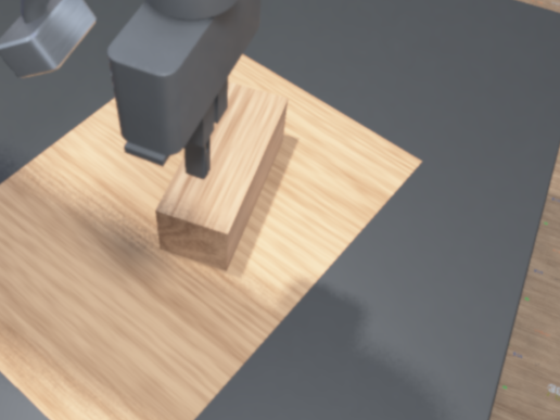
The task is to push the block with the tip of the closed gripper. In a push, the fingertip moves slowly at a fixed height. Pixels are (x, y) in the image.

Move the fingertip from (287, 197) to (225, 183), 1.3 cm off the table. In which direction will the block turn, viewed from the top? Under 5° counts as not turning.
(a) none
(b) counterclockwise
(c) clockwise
a
